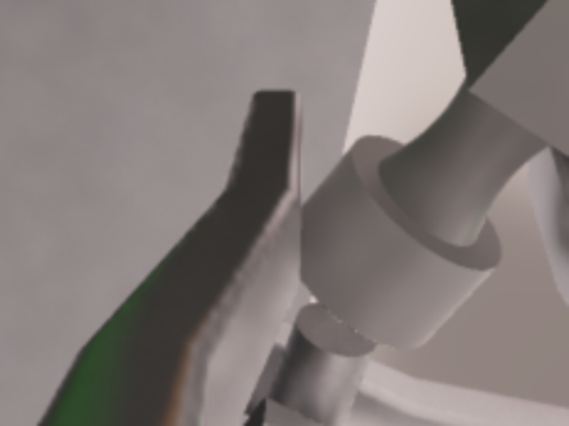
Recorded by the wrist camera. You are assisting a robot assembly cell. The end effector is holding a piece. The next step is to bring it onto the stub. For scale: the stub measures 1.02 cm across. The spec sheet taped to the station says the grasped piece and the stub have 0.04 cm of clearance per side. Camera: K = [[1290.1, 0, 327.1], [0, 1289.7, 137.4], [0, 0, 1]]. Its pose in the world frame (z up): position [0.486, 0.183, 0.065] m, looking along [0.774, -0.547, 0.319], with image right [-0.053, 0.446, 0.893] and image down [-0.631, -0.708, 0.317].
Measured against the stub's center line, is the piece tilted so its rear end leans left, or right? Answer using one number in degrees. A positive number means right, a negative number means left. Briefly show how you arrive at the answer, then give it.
Leading end at [357, 280]
30 mm back along its center line: [525, 89]
If it were straight, that would be at [446, 52]
The difference has a component of 87.3 px right
At about 9.59 px/mm, that's 87.3 / 9.59 = 9.1 mm
Its rear end leans asin(9.1 / 30) = 18° that way, so its leading end points left
Final answer: 18
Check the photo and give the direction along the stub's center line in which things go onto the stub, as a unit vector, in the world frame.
[-0.17, -0.98, 0.14]
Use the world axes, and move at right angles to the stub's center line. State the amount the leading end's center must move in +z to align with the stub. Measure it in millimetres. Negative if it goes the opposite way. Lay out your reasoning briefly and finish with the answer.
Move right ≈ -0.2 mm, along [-0.32, 0.19, 0.93]
Move away from the camera ≈ 3.2 mm, along [0.93, -0.11, 0.35]
z: -0.2 × 0.93 + 3.2 × 0.35 = 0.9 mm
Final answer: 0.9
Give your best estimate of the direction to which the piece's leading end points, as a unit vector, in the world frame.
[-0.11, -0.98, -0.16]
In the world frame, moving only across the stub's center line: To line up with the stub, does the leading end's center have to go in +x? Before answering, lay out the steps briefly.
Move right ≈ -0.2 mm, along [-0.32, 0.19, 0.93]
Move away from the camera ≈ 3.2 mm, along [0.93, -0.11, 0.35]
x: -0.2 × -0.32 + 3.2 × 0.93 = 3.0 mm
Final answer: yes
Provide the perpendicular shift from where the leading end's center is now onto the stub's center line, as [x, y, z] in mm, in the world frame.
[3.1, -0.4, 0.9]
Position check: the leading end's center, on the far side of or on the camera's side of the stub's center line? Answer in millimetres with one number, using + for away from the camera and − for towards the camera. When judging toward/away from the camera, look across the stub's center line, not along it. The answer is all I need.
-3.2
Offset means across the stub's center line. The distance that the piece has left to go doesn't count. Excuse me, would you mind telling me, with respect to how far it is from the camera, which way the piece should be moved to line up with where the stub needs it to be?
Farther from the camera
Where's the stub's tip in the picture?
[337, 328]
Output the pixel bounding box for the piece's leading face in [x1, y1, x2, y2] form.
[283, 214, 429, 350]
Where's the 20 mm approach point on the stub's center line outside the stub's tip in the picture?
[390, 191]
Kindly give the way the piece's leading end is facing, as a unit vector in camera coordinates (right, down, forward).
[-0.58, 0.71, 0.40]
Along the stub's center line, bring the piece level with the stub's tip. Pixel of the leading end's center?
[332, 344]
